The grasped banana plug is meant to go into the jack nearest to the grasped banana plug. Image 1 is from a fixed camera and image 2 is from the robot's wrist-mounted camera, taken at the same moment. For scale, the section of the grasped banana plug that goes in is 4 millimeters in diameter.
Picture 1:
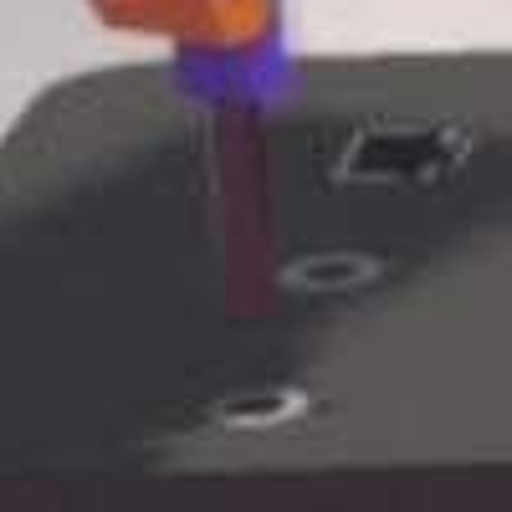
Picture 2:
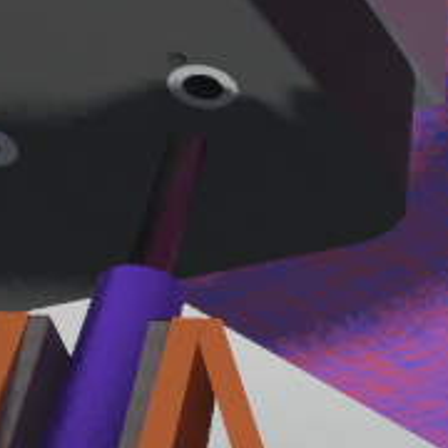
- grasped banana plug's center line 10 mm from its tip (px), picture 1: (239, 188)

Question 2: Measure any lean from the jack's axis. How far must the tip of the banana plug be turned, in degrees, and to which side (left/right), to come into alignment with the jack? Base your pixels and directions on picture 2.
3 degrees, left
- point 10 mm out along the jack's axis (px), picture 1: (236, 283)
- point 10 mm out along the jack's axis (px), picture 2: (184, 162)
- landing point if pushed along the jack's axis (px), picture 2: (203, 82)
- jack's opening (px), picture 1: (256, 407)
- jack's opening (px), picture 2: (203, 86)
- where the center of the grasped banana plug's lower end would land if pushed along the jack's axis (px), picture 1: (263, 409)
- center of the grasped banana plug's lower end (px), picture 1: (248, 316)
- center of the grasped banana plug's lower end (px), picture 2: (189, 138)

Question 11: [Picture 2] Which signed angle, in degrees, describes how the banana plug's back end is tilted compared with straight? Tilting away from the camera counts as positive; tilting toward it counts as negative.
-3°

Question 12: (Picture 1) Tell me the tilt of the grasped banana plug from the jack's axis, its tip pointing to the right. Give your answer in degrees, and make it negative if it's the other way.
-4

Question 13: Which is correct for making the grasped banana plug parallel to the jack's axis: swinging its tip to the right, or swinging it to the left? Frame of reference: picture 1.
right
